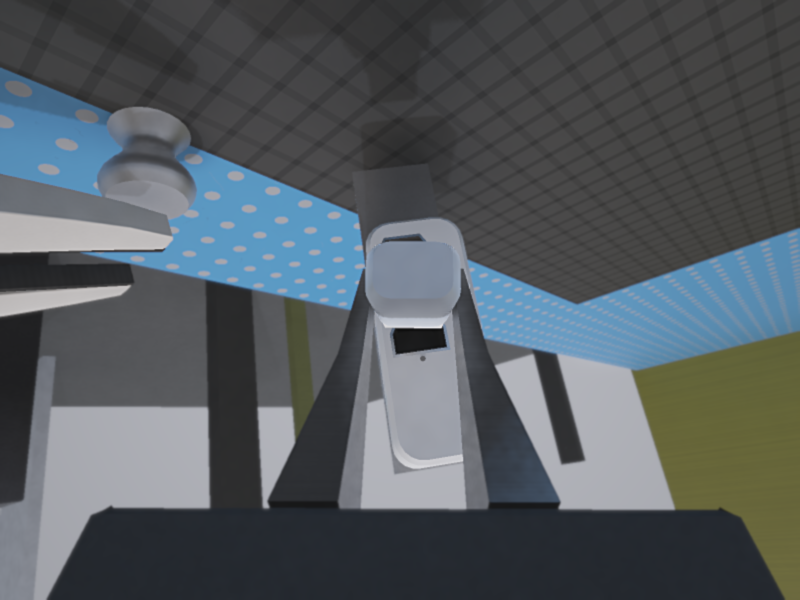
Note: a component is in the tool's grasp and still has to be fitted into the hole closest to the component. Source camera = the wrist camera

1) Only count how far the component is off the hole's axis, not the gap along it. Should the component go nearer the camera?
Yes
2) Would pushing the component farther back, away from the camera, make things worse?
Yes
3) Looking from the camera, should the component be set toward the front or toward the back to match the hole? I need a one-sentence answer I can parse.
It should be set toward the front.
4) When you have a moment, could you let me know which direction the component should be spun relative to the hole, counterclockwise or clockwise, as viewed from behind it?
Counterclockwise
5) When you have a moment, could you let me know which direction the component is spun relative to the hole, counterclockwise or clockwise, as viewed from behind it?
Clockwise
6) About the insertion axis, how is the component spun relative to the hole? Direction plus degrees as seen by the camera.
CW 9°
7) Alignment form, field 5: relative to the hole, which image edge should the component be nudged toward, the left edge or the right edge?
Right edge
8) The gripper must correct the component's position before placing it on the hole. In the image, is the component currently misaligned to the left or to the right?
To the left
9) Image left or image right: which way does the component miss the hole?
Image left
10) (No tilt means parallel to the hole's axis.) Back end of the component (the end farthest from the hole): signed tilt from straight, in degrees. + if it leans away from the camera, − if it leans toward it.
-11°
